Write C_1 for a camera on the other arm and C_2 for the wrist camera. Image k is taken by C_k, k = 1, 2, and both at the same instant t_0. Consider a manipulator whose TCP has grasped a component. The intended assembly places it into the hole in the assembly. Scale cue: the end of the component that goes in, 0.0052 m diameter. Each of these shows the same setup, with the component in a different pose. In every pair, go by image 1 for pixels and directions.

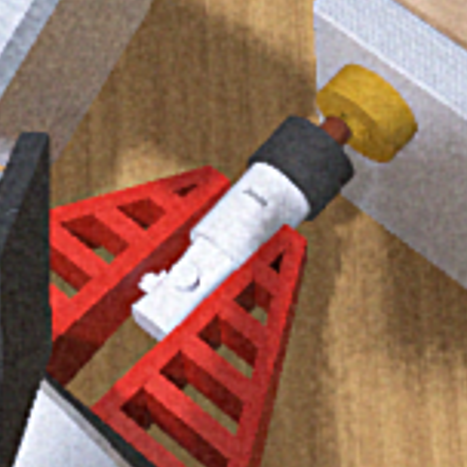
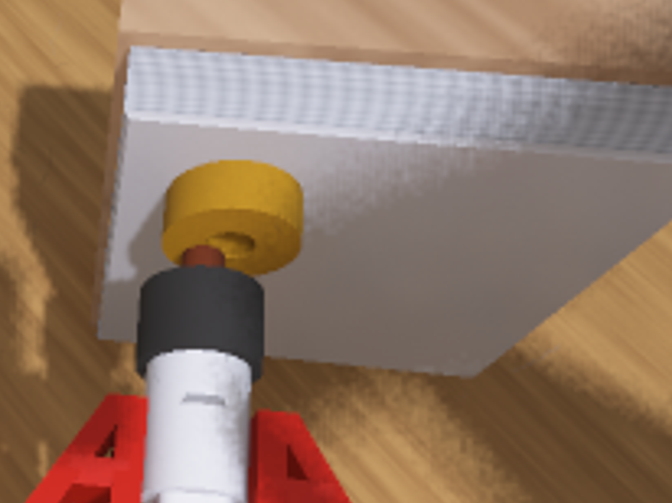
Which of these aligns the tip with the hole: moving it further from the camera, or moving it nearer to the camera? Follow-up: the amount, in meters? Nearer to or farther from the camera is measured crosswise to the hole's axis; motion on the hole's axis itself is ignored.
0.0033 m nearer
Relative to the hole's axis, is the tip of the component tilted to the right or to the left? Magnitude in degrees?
1° left
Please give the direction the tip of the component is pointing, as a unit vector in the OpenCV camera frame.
[0.64, -0.69, 0.33]

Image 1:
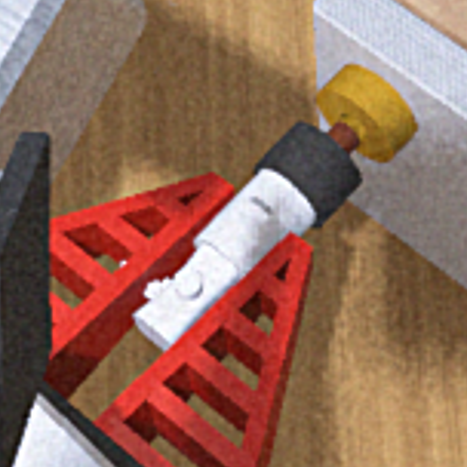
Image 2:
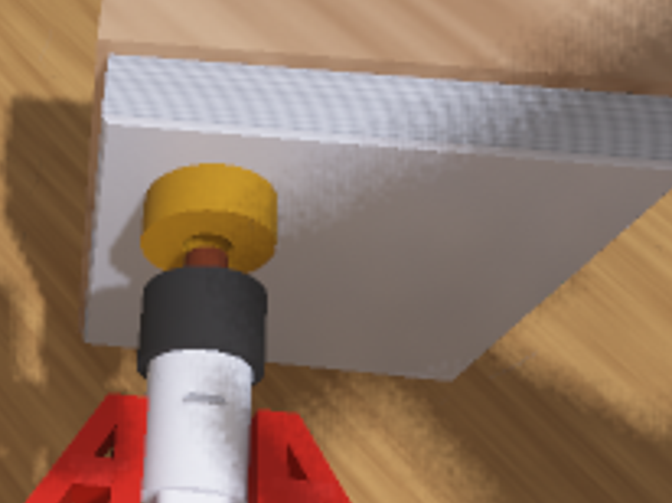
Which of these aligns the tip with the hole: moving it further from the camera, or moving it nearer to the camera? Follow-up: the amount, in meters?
0.0000 m
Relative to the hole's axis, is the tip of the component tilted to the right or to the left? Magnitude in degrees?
0°
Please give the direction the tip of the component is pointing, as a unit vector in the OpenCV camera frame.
[0.65, -0.69, 0.32]

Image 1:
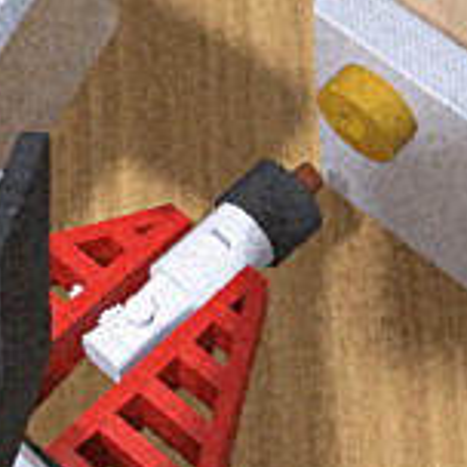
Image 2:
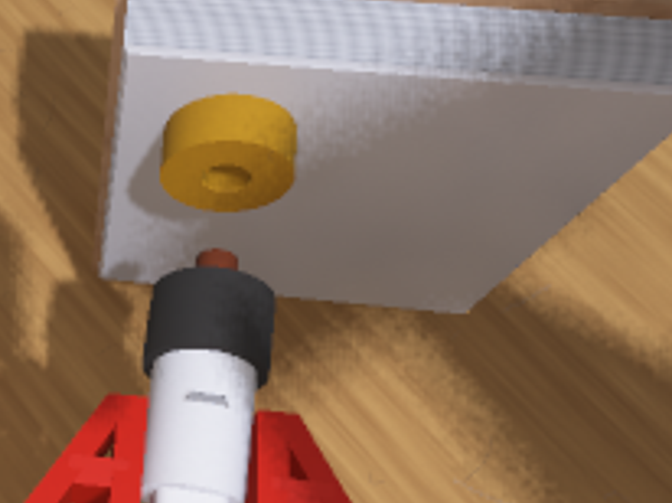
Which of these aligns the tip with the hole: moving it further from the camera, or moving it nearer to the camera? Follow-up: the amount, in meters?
0.0017 m nearer
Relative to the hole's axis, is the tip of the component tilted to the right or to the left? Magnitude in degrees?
4° right
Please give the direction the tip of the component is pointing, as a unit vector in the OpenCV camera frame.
[0.70, -0.61, 0.37]

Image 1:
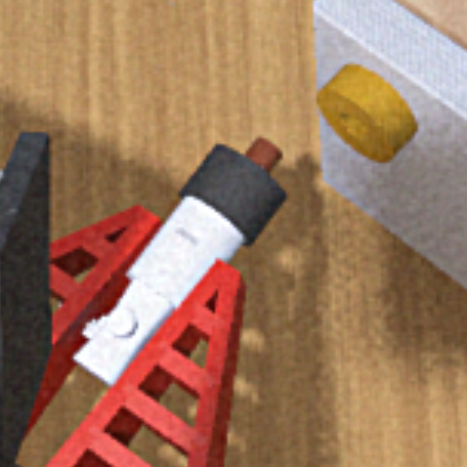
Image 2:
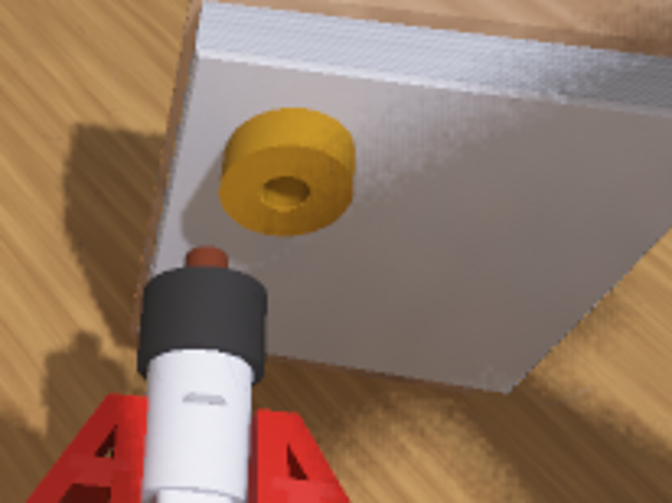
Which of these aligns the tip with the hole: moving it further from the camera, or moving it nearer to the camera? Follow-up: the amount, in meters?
0.0039 m nearer
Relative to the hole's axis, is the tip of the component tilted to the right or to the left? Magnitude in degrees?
7° left
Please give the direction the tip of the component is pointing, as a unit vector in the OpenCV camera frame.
[0.59, -0.78, 0.22]
